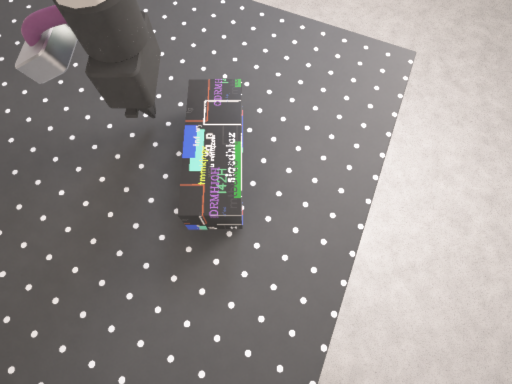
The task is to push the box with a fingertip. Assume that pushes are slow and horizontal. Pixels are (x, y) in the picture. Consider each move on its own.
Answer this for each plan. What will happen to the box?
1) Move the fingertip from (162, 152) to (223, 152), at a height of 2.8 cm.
It slides along with almost no turn.
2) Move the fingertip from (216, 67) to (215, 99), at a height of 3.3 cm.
It slides along with almost no turn.
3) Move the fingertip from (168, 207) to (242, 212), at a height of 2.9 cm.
It slides, and turns counterclockwise by about 35° (seen from above).
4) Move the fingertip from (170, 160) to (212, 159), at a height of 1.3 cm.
It slides along with almost no turn.
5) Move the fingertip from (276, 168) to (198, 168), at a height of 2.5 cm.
It slides, and turns clockwise by about 20° (seen from above).
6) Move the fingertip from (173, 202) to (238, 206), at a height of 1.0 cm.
It slides, and turns counterclockwise by about 35° (seen from above).
